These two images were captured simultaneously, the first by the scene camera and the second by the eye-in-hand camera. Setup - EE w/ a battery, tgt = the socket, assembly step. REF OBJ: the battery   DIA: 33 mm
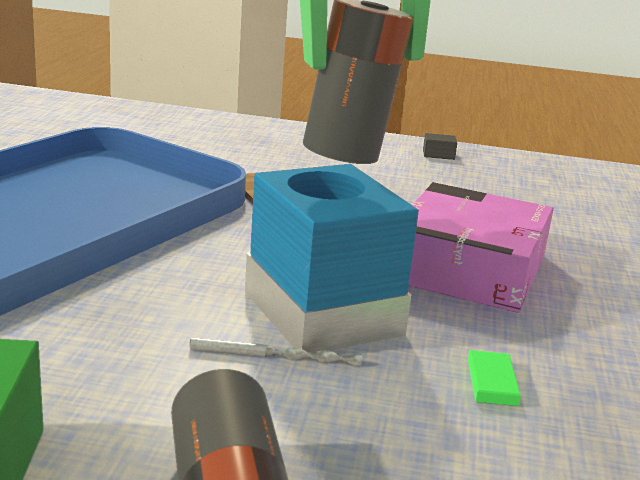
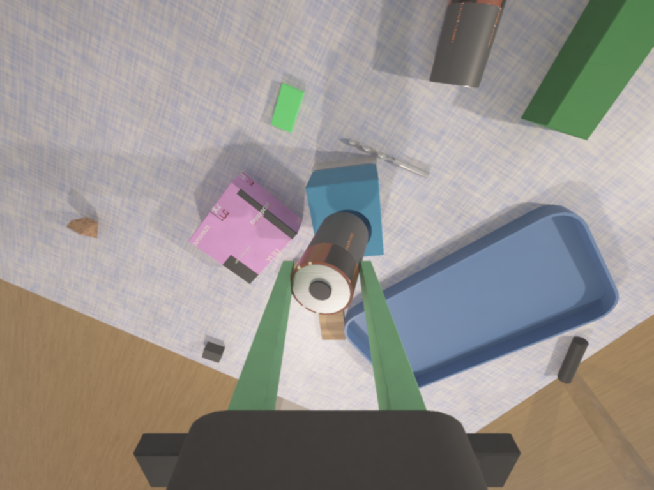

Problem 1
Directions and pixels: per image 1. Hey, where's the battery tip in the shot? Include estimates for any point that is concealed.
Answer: [340, 151]
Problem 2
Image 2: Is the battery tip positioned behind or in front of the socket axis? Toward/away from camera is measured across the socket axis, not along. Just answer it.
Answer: In front
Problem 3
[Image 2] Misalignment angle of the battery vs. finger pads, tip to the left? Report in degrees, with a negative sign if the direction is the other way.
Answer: -13.5
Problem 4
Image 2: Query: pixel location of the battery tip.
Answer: [343, 234]
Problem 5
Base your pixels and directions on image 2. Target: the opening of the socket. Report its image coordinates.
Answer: [347, 231]
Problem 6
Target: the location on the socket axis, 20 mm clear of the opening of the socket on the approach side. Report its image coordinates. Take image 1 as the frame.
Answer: [330, 141]
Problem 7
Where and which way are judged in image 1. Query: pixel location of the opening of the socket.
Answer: [326, 184]
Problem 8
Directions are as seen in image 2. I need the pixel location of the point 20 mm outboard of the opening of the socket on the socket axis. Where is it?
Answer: [347, 245]
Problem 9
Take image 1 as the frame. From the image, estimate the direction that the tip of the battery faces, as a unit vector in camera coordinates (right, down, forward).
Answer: [-0.21, 0.91, 0.35]
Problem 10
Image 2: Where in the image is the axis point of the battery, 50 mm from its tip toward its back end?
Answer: [325, 277]
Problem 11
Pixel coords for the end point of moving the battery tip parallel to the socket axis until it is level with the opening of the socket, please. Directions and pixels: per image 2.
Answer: [344, 223]
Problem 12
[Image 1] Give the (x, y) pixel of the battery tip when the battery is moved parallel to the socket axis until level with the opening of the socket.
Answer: [336, 189]
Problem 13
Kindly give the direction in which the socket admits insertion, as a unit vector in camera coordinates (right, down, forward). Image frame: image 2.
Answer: [0.09, -0.48, 0.87]
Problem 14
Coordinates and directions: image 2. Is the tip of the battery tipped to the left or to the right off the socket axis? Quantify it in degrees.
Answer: Right, 8.4°
